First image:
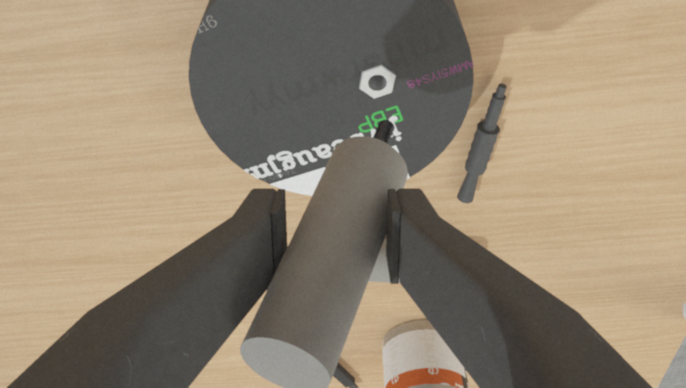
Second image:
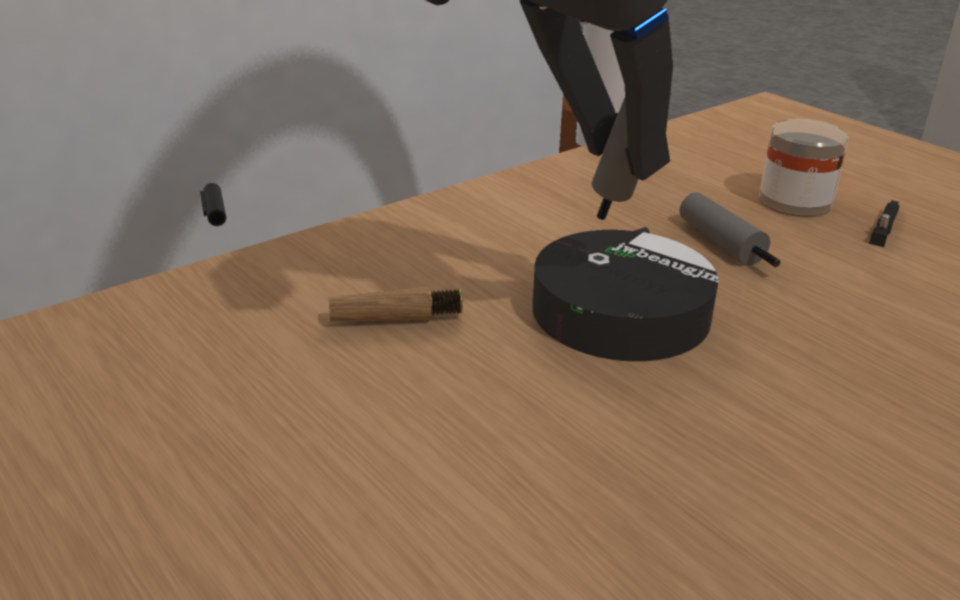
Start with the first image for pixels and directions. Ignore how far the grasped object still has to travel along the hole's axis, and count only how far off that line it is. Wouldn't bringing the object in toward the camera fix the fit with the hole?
Yes

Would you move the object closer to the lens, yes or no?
Yes

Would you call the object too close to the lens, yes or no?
No

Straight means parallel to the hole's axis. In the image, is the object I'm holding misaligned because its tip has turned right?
Yes

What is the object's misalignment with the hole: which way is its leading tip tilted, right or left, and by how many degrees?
Right, 18 degrees

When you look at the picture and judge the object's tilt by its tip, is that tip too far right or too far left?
The tip is too far right.

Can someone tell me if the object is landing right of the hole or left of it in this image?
It's landing right of it.
